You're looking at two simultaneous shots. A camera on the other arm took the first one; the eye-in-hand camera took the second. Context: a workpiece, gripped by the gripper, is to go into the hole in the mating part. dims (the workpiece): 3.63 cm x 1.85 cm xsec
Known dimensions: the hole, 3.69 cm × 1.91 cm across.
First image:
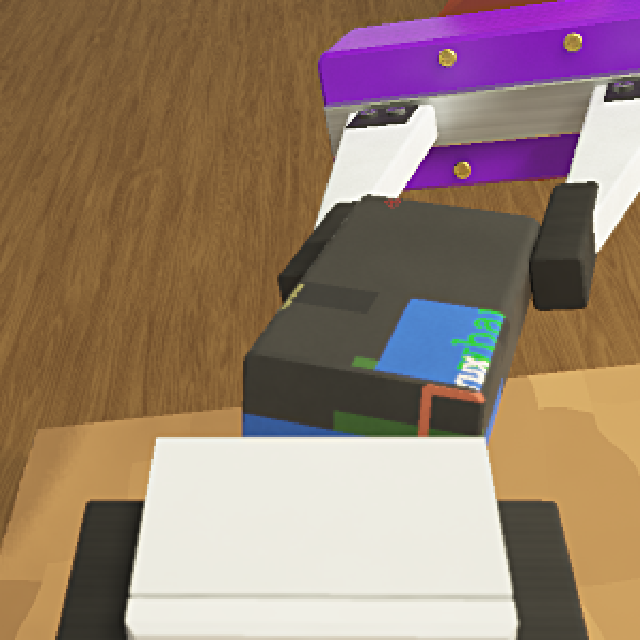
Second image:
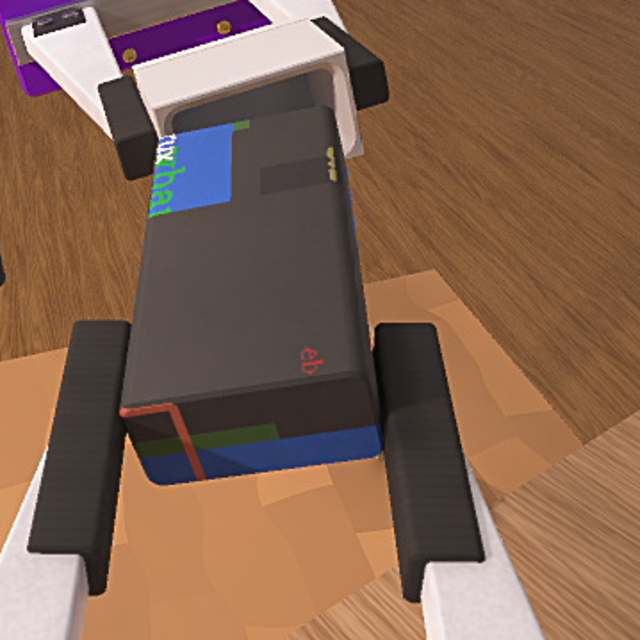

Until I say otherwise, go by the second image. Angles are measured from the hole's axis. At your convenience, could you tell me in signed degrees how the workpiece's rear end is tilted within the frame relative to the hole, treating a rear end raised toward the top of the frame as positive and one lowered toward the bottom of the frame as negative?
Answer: -13°
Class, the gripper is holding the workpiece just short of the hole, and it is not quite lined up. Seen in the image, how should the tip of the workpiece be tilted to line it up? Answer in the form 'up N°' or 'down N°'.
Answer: down 13°
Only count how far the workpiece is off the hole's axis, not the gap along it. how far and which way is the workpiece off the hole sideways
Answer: 5.9 mm left
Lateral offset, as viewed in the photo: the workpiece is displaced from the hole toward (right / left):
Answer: Left
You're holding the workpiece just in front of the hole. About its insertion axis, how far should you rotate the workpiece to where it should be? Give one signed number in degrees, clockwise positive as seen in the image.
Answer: +2°
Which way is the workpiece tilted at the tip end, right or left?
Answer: Right
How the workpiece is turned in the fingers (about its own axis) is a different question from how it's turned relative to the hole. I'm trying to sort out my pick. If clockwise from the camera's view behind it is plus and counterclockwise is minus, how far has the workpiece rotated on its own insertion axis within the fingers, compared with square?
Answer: -13°
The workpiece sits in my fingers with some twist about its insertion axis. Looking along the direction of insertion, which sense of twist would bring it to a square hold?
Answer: Clockwise
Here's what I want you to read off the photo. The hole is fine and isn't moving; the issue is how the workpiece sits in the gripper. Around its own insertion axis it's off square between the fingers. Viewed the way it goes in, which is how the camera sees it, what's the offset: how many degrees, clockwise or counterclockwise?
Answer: 13 degrees counterclockwise
